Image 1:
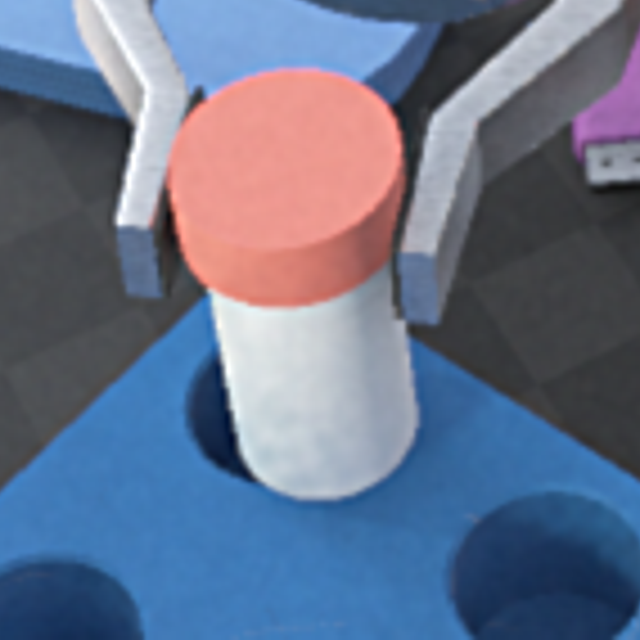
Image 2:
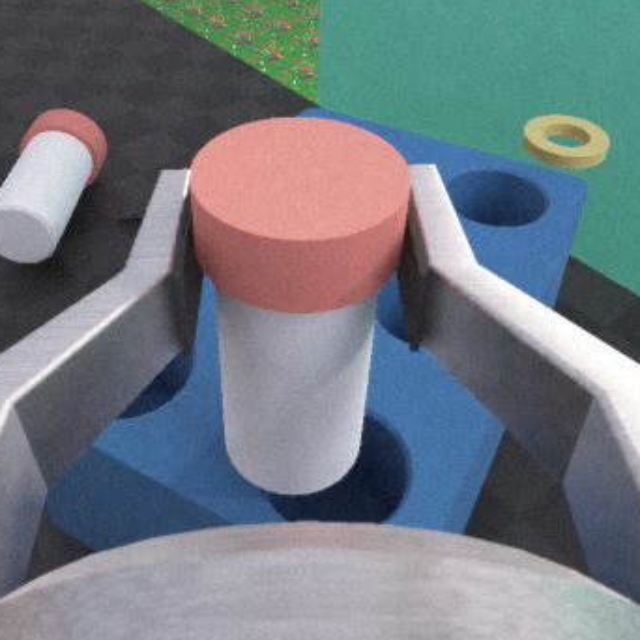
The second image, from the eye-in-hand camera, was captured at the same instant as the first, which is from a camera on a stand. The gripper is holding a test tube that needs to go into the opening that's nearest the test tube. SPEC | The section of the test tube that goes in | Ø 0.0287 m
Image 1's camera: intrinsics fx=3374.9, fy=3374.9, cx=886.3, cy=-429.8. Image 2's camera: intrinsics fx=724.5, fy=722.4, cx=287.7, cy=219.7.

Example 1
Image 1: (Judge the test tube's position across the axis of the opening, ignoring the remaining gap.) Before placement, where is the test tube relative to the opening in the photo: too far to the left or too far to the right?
It's too far to the right.
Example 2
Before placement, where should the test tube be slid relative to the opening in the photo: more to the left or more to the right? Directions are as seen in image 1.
It should be slid more to the left.
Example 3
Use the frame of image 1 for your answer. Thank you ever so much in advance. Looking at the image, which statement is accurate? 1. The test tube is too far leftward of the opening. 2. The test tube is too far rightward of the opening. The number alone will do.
2
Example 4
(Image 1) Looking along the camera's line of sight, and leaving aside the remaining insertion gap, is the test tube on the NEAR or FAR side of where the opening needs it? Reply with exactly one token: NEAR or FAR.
NEAR
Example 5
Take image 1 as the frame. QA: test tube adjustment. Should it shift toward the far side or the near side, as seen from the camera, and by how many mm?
Far side, 7.9 mm
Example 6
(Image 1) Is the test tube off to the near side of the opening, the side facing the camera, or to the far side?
near
